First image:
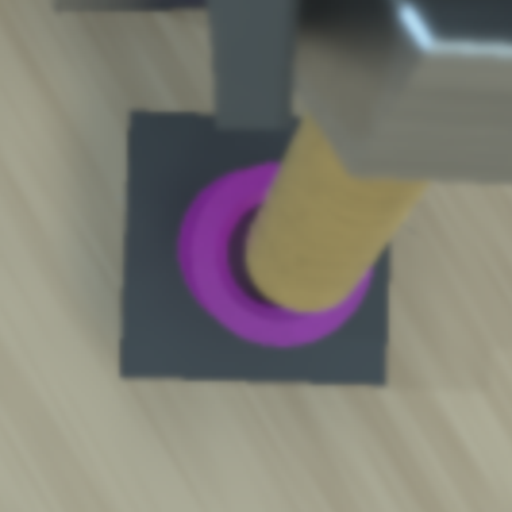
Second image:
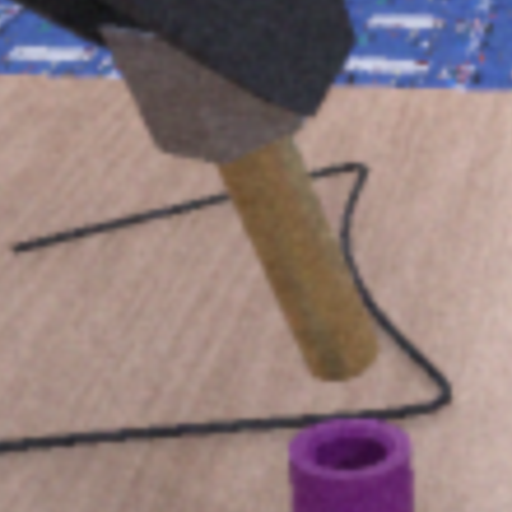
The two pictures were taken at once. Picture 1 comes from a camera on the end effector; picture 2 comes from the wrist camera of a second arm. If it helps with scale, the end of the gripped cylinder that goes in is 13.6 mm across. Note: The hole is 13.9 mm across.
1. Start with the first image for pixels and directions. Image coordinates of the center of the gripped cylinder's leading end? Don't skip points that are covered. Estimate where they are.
[301, 259]
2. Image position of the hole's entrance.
[282, 254]
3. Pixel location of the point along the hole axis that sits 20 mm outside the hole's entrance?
[303, 259]
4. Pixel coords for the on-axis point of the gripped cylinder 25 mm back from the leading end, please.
[349, 179]
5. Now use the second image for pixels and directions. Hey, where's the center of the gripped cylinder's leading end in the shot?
[346, 362]
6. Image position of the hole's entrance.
[350, 447]
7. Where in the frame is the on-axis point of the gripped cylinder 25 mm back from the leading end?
[300, 257]
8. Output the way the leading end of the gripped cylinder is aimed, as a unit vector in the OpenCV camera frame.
[0.20, 0.72, 0.66]
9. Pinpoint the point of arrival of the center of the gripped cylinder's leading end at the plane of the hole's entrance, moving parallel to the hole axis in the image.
[350, 446]
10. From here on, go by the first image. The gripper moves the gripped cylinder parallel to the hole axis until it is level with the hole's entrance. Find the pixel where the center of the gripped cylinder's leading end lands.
[283, 254]
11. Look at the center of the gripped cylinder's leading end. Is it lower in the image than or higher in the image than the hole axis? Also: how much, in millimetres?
lower, 0.1 mm
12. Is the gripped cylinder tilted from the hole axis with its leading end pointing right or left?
left
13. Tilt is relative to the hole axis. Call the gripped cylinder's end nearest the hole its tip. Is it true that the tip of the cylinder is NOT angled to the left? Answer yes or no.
no
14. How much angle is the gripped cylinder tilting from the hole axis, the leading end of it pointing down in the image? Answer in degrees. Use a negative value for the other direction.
21
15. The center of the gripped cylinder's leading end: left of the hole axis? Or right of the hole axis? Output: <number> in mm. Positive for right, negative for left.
0.1
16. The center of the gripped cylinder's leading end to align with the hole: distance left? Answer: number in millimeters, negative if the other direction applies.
0.1
